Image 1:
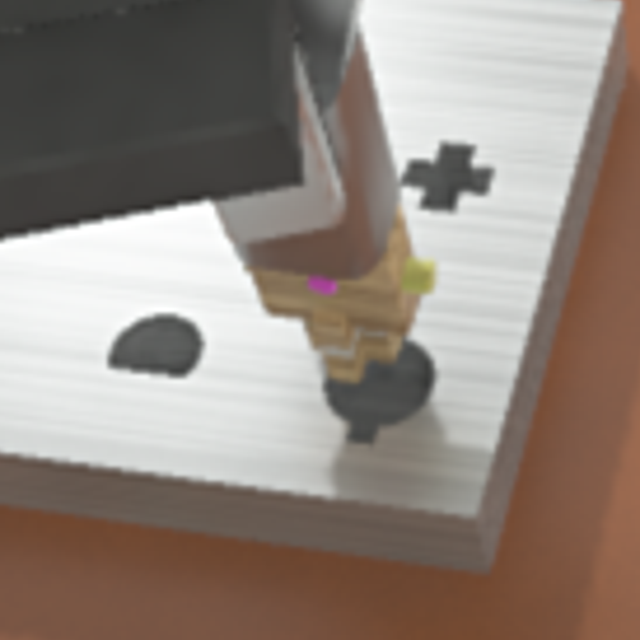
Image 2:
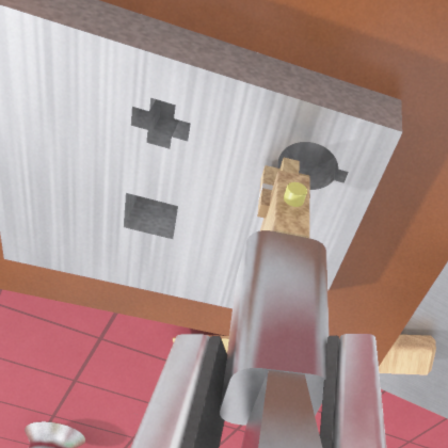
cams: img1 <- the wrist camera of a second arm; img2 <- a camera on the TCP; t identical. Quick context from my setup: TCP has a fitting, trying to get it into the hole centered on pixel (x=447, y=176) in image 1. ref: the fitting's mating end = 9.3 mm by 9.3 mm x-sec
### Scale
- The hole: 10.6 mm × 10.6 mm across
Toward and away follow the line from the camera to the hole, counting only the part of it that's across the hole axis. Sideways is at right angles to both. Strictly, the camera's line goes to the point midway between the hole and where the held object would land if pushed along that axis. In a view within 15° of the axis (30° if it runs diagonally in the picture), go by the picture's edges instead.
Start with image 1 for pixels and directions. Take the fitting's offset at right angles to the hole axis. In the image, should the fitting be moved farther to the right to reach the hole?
Yes
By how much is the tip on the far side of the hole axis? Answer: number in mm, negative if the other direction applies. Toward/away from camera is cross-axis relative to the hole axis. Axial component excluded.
-21.0
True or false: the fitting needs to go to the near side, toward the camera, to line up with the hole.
False
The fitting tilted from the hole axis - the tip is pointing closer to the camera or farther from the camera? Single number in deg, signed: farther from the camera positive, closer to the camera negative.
+5
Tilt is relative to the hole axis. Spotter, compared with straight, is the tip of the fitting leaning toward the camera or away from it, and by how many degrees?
Away from the camera, 5°
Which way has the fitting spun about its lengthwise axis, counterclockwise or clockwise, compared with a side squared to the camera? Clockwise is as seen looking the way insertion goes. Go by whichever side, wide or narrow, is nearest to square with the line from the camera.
clockwise
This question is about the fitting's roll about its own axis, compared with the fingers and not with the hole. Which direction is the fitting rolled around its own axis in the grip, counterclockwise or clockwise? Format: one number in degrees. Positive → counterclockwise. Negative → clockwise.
-21
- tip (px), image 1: [357, 345]
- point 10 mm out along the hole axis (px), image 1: [435, 119]
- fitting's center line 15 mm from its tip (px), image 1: [334, 271]
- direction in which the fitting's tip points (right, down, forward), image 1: [0.03, 0.57, 0.82]
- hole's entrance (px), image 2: [160, 124]
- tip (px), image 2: [285, 176]
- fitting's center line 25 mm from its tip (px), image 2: [281, 265]
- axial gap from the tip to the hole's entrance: 0.5 mm
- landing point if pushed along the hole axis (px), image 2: [286, 174]
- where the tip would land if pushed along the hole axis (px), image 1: [358, 348]
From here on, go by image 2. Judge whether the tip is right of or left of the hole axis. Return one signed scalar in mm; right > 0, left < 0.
+25.3
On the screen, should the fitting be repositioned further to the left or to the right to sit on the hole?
It should be repositioned further to the left.
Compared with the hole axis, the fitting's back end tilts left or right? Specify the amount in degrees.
5° right
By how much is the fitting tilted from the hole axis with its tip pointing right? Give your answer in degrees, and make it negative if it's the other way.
-5
